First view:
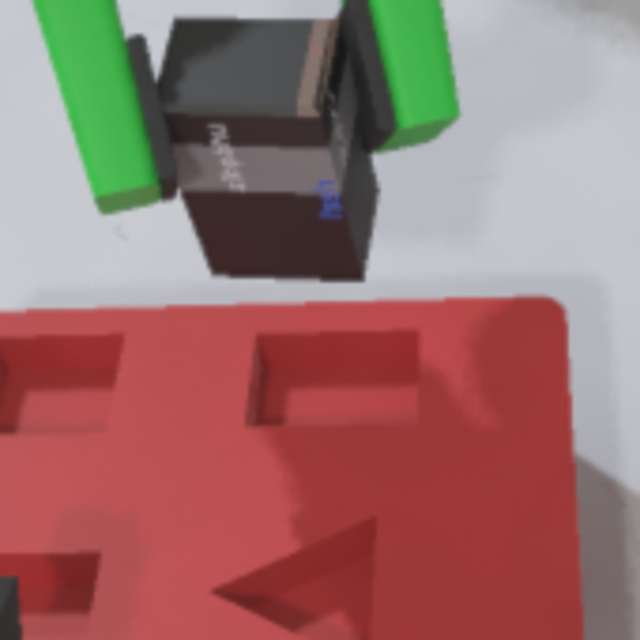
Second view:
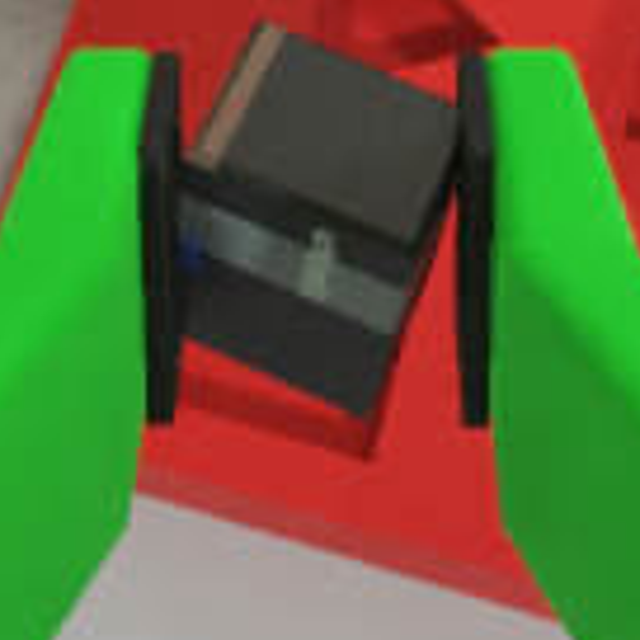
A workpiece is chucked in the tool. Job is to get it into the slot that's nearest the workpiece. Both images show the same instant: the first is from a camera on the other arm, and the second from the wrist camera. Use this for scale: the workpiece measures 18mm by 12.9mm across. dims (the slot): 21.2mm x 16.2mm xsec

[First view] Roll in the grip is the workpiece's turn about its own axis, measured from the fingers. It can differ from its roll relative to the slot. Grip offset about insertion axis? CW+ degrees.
+23°

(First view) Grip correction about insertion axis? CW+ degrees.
-23°

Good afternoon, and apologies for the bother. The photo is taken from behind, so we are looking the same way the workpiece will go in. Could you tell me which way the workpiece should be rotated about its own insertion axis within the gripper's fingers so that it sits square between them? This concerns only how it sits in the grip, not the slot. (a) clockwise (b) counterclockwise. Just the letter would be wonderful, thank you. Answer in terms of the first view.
b

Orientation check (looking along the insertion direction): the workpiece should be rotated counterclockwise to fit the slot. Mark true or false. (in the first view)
True

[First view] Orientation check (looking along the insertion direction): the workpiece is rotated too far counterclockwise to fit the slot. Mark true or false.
False

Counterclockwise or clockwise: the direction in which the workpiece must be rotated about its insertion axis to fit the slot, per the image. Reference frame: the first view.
counterclockwise

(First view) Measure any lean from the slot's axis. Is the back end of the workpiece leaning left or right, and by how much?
Left, 5°

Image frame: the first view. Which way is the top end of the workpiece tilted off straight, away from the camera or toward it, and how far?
Toward the camera, 13 degrees

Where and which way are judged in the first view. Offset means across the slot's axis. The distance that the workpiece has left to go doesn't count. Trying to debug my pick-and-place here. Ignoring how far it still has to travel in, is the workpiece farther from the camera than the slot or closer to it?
Farther

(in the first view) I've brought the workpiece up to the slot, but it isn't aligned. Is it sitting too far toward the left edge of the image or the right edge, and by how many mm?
The left edge, 2.1 mm
